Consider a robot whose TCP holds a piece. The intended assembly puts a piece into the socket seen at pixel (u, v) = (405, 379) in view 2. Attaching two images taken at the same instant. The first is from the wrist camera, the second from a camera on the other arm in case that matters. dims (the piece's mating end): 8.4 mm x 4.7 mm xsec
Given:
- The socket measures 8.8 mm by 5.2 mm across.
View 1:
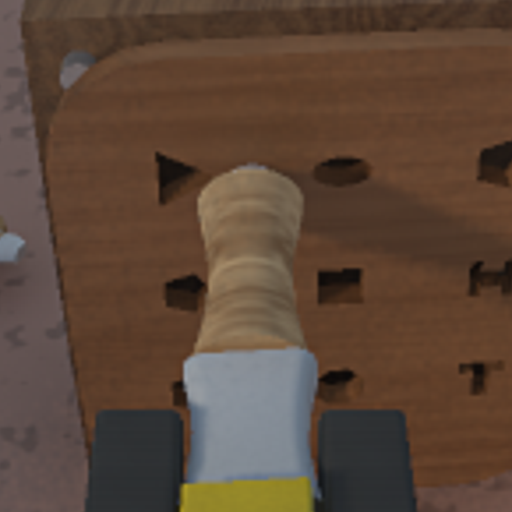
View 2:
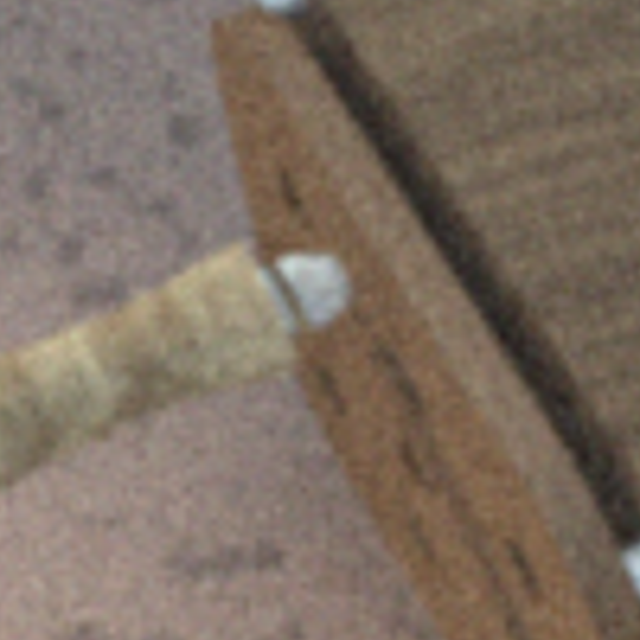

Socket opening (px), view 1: [342, 171]
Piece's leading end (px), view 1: [250, 173]
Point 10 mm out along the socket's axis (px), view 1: [348, 215]
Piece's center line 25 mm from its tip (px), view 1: [250, 282]
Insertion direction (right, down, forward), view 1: [-0.03, -0.57, 0.82]
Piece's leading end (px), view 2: [340, 276]
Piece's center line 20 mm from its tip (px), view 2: [153, 354]
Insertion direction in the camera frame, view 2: [0.85, -0.45, 0.28]
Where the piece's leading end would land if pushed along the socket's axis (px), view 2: [342, 275]
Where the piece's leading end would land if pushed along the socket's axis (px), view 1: [250, 172]
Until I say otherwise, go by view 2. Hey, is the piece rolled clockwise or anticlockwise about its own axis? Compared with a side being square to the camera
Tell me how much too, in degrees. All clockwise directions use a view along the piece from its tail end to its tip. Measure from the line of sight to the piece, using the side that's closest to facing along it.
Can't tell exactly from this view: somewhere between 24.0 degrees anticlockwise and 61.0 degrees anticlockwise. A closer look or another angle would help.
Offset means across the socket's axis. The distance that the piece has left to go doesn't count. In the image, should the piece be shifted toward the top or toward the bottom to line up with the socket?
Toward the bottom
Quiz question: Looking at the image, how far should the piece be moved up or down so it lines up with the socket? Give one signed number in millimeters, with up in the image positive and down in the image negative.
-12.0 mm
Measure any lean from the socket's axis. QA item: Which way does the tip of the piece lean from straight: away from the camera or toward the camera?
The tip leans 1.9° away from the camera.
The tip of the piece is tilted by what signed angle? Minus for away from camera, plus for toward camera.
-1.9°
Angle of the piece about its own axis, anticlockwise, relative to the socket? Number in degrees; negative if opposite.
2.6
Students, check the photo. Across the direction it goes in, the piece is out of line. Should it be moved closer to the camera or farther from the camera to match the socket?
Closer
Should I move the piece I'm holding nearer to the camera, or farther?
I should move it nearer.
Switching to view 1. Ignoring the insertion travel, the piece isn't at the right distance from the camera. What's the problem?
It's too close to the camera.
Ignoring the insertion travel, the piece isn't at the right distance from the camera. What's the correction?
Move it farther from the camera.
